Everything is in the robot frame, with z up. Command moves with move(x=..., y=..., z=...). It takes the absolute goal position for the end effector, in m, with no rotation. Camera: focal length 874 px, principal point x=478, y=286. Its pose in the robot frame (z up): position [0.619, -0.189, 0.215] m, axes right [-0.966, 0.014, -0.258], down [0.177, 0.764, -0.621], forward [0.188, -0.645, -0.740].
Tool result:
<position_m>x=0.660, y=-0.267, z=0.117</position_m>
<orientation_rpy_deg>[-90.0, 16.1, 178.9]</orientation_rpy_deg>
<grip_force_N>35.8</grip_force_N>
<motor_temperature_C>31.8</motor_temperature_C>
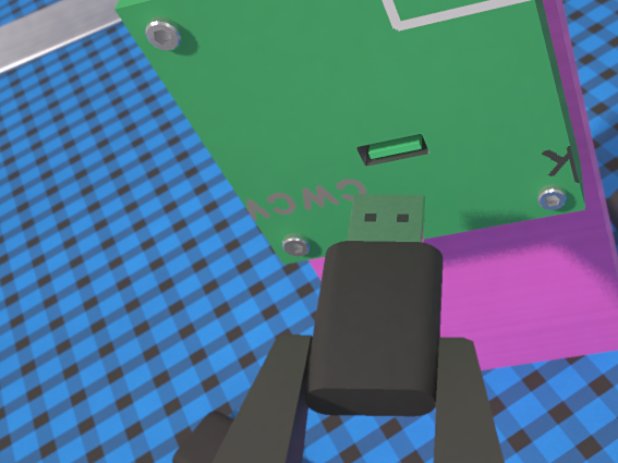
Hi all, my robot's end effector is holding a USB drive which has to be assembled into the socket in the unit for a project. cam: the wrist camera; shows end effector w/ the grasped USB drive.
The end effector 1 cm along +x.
move(x=0.670, y=-0.267, z=0.117)
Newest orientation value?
[-90.0, 16.1, 178.9]
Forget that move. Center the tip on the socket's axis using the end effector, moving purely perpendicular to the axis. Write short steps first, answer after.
Now at x=0.660, y=-0.267, z=0.117
Move by x=0.000, y=0.000, z=0.001
x: 0.660 + 0.000 = 0.660
y: -0.267 + 0.000 = -0.267
z: 0.117 + 0.001 = 0.118
Answer: move(x=0.660, y=-0.267, z=0.118)
